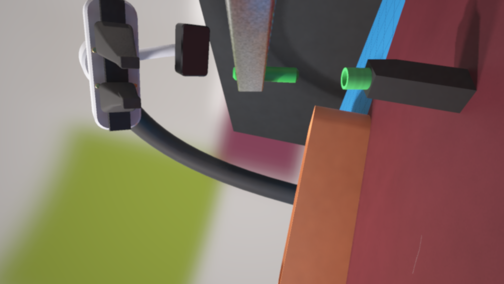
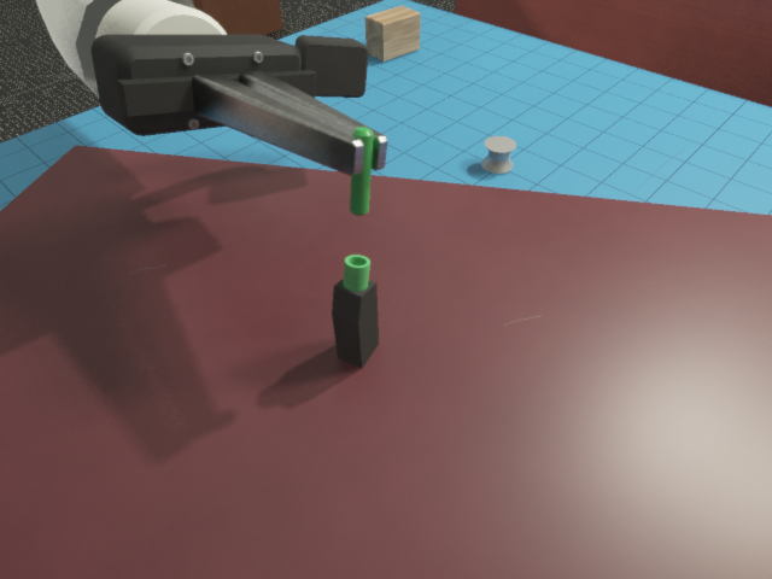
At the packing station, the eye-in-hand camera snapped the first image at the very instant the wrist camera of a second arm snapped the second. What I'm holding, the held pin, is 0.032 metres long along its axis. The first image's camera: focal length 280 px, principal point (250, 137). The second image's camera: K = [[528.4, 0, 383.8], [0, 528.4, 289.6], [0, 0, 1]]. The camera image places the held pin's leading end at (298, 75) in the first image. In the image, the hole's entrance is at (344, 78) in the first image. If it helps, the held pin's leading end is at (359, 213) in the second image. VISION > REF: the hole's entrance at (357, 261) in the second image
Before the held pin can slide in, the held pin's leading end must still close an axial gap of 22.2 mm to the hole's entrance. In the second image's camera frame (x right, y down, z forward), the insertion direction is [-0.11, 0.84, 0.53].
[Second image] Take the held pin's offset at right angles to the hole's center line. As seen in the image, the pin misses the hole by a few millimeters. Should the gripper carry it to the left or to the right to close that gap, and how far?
To the right, 1 mm

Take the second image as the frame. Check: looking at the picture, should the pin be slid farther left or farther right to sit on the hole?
Farther right

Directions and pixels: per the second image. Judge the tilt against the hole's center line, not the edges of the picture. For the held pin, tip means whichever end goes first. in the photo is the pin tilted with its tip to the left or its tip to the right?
right

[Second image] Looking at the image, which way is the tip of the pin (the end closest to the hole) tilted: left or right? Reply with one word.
right

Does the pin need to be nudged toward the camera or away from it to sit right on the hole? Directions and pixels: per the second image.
Away from it

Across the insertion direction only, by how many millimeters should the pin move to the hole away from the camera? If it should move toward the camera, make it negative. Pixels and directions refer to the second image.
+3 mm

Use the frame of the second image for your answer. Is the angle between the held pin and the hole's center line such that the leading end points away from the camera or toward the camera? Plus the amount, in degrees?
1.9 degrees away
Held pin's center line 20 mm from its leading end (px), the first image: (257, 73)
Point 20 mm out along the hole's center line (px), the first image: (303, 78)
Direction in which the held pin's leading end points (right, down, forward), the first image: [1.00, 0.05, -0.02]
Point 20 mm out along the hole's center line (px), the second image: (361, 216)
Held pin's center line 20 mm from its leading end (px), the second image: (361, 162)
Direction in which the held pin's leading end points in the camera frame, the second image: [-0.07, 0.82, 0.56]
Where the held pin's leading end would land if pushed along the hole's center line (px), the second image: (354, 264)
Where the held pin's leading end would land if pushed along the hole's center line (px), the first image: (343, 75)

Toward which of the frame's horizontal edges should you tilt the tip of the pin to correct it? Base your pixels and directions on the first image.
Toward the top edge

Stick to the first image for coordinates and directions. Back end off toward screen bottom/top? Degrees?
Toward screen top, 2.2°
